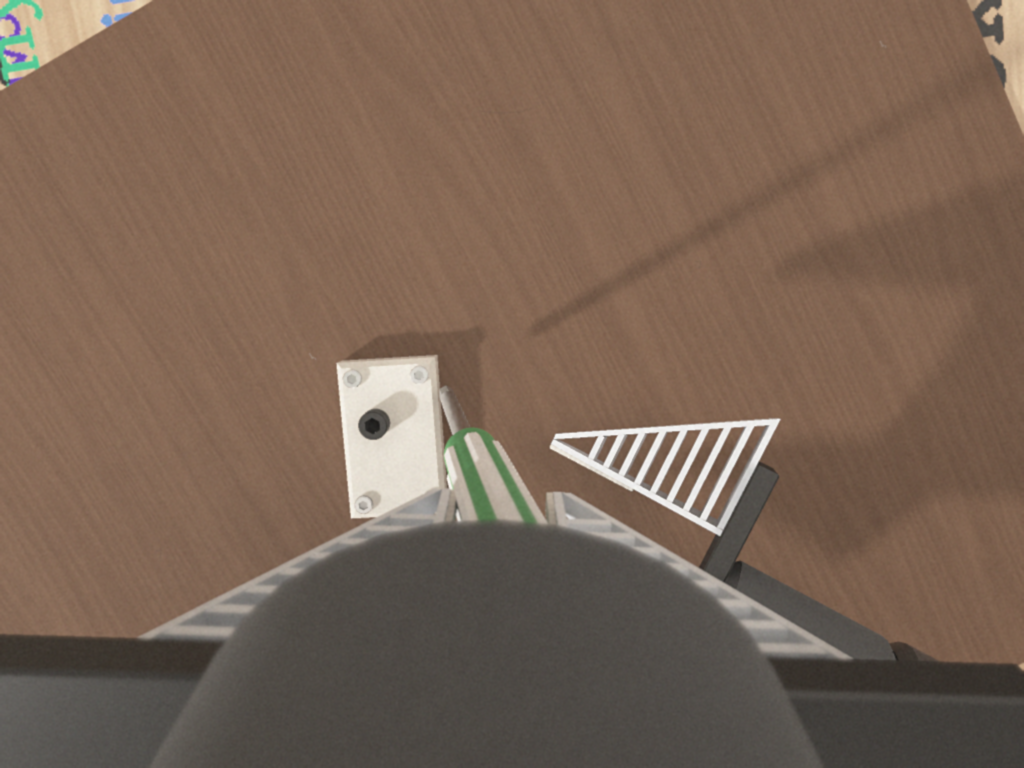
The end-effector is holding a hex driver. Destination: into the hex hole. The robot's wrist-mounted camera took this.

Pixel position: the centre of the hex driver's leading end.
[445, 392]

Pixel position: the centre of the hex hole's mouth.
[372, 426]

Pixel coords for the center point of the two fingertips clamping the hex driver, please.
[501, 500]

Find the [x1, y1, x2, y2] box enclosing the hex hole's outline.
[364, 418, 380, 434]

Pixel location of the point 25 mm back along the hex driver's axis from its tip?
[452, 408]

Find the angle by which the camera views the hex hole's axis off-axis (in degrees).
16

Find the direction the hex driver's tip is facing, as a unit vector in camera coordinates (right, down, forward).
[-0.17, -0.18, 0.97]

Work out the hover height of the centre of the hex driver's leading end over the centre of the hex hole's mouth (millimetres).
1.4

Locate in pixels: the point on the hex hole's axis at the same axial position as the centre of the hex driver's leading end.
[371, 426]

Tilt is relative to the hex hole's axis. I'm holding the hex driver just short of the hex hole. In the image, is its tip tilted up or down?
Up

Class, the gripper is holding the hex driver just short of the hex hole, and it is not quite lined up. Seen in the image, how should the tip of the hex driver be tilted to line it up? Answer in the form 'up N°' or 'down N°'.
down 3°

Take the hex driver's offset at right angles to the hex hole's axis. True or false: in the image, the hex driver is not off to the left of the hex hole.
True

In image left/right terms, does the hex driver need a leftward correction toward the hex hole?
Yes

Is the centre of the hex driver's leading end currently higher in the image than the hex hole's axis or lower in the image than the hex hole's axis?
higher

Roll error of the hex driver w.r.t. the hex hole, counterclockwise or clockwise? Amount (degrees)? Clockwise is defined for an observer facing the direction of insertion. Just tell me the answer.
5° clockwise

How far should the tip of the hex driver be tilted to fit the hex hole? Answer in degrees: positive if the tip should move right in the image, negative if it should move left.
+10°
